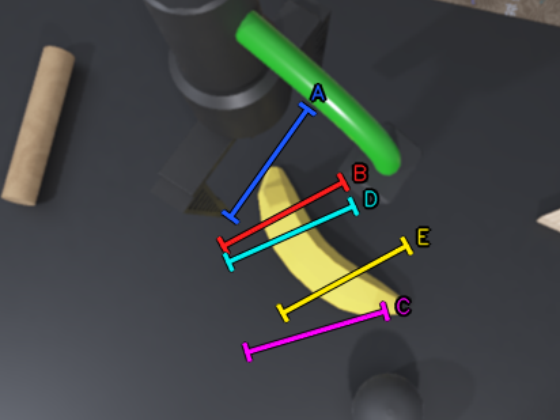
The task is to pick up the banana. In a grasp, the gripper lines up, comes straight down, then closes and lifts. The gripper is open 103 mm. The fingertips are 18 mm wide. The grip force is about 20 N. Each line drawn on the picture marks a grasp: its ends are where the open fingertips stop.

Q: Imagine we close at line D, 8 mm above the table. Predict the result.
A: It's held firmly, and lifts cleanly.
